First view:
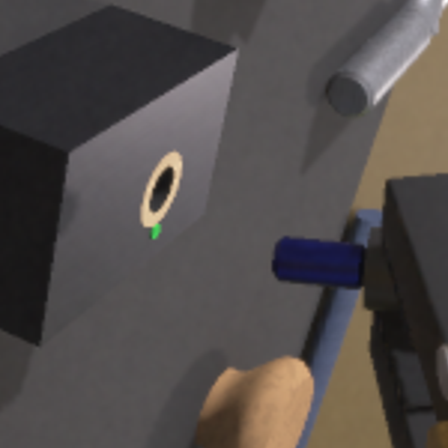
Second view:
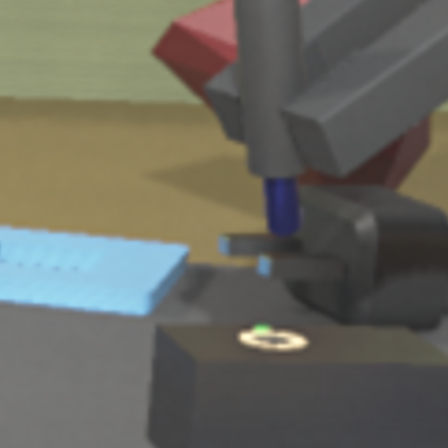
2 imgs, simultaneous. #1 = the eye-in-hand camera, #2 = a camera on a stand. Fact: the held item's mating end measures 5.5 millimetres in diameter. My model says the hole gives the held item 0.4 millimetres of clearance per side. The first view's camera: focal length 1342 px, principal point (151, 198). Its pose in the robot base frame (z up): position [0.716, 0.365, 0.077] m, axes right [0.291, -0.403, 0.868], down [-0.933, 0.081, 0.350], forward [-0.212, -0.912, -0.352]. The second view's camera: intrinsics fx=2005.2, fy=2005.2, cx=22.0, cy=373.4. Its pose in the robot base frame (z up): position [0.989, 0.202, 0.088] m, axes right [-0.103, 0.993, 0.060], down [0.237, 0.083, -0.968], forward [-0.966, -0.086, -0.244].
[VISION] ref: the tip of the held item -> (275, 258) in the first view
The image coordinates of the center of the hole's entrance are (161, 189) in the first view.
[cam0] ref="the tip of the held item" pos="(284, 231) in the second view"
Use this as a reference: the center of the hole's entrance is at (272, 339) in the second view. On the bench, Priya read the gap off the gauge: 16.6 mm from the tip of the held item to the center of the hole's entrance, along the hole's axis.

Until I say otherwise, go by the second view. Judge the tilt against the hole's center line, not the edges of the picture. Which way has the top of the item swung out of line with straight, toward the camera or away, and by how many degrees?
Toward the camera, 14.7°

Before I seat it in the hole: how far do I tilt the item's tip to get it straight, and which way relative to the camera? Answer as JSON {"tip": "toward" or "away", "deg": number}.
{"tip": "toward", "deg": 14.7}

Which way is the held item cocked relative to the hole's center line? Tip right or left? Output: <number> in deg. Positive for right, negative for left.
9.0

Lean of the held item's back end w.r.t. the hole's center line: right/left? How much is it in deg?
9.0 degrees left

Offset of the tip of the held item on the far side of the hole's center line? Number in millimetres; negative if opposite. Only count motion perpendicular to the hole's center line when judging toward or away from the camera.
2.6

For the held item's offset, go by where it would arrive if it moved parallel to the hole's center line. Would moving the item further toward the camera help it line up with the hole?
Yes
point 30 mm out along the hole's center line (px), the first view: (387, 279)
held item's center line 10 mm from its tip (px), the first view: (359, 267)
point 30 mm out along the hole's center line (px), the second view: (290, 147)
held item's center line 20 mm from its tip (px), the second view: (274, 110)
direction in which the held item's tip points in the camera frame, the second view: [0.13, 0.88, 0.45]
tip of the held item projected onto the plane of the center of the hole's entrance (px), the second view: (274, 336)
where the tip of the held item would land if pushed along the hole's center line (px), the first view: (154, 209)
